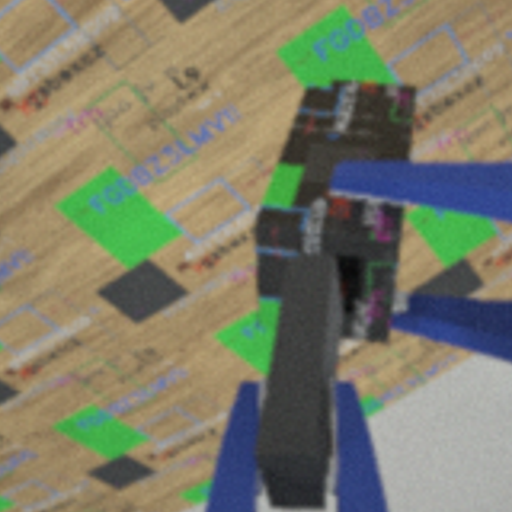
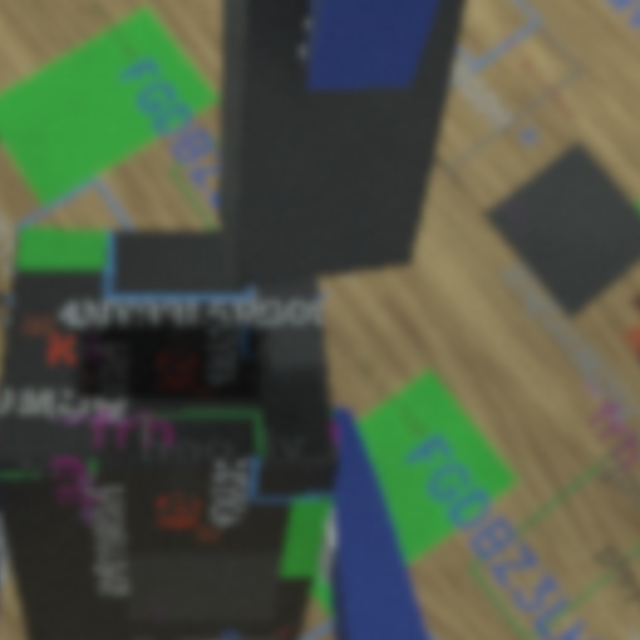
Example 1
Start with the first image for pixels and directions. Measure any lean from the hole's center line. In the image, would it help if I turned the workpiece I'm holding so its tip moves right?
Yes
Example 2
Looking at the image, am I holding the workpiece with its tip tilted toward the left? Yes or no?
Yes
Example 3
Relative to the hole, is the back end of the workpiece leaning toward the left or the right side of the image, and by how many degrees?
Toward the right side, 5 degrees
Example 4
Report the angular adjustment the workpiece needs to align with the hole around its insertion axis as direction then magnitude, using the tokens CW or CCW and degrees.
CW 8
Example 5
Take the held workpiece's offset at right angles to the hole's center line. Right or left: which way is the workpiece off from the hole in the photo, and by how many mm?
Left, 4.2 mm
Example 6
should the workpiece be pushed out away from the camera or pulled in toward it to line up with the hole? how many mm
pushed out away from the camera, 12.6 mm
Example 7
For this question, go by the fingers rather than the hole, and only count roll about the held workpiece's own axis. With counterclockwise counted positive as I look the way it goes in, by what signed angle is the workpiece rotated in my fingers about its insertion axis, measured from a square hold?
8°
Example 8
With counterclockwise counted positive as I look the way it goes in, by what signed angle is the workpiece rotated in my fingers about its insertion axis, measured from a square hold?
8°
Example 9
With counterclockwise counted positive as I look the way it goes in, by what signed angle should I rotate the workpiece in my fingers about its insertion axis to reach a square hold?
-8°
